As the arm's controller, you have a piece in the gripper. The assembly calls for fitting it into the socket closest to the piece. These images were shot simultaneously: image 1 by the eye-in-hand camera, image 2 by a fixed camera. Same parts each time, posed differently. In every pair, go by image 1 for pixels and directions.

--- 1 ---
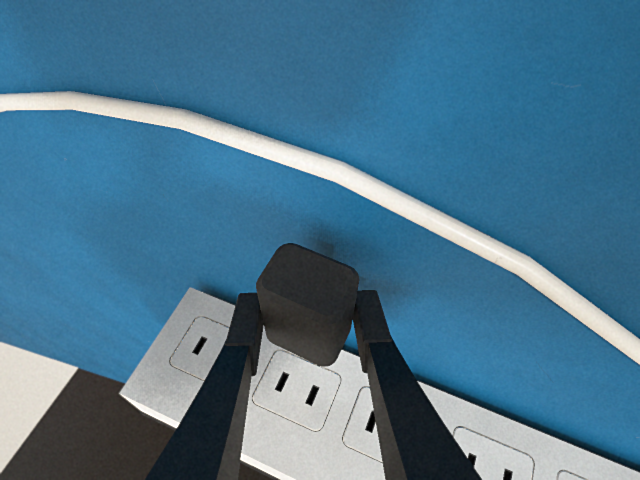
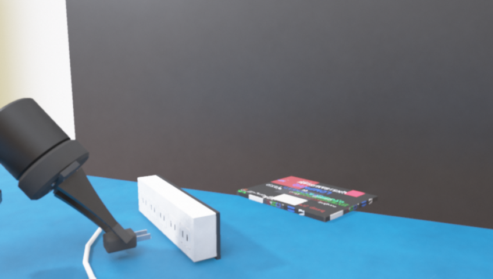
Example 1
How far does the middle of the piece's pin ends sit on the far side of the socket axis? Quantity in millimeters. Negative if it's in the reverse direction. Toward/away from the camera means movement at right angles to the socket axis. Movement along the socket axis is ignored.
3.6
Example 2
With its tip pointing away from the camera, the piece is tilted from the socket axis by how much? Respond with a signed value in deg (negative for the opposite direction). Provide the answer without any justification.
-0.5

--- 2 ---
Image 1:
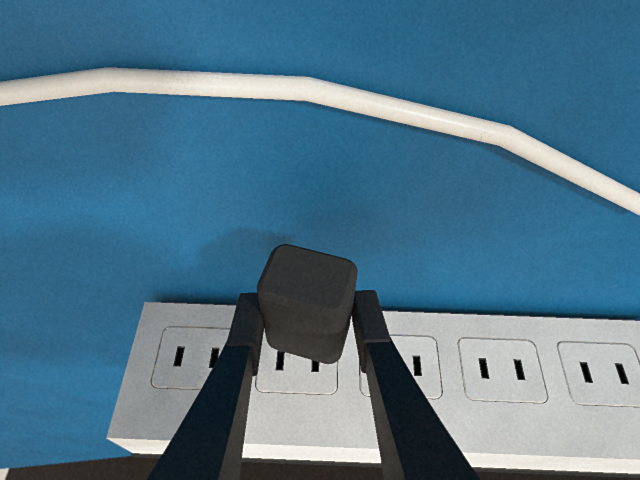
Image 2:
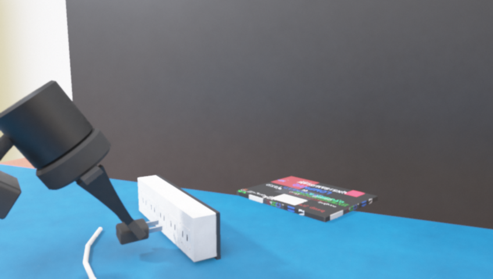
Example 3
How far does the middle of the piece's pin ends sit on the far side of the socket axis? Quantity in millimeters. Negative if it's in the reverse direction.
-2.8
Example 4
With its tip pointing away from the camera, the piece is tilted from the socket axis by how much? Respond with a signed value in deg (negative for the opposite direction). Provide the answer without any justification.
-1.7

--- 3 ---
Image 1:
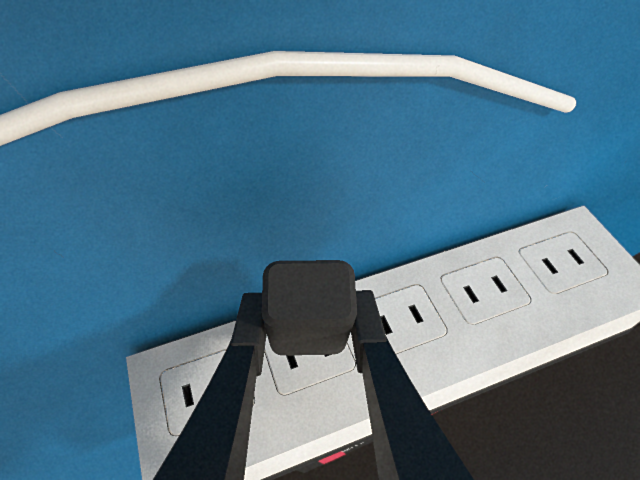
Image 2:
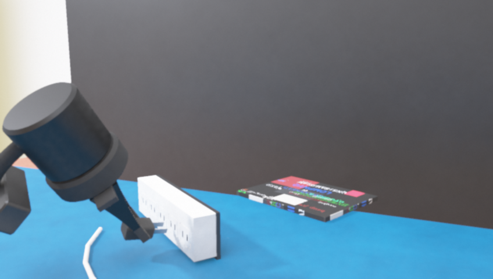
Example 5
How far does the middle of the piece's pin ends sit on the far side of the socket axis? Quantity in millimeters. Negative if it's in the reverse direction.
0.1
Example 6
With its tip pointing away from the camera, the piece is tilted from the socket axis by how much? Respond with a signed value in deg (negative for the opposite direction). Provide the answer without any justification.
9.3
